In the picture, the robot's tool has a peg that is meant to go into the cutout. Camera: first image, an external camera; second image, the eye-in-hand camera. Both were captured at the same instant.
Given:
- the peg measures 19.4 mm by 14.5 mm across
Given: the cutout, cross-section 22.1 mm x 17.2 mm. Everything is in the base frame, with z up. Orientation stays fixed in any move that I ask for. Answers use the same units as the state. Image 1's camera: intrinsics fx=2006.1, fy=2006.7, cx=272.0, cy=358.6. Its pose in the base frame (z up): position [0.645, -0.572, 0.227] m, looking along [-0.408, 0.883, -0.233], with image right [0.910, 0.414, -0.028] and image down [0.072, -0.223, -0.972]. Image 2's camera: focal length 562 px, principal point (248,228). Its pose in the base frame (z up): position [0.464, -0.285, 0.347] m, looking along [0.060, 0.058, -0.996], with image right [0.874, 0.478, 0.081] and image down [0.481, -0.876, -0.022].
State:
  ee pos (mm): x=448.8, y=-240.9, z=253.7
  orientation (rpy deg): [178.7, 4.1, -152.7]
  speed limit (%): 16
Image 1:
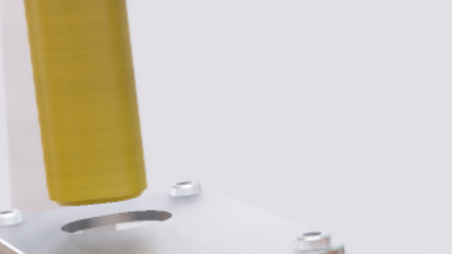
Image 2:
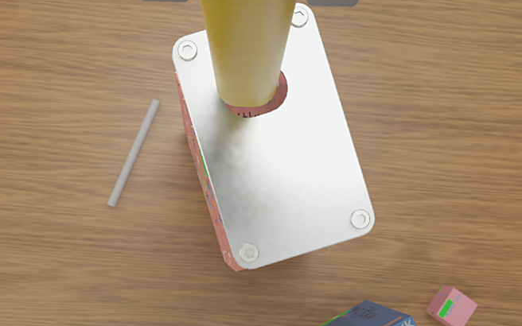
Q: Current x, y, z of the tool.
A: x=448.8, y=-240.9, z=253.7
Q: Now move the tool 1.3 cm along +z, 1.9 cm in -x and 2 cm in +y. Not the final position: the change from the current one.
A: x=-19.0, y=20.0, z=13.0
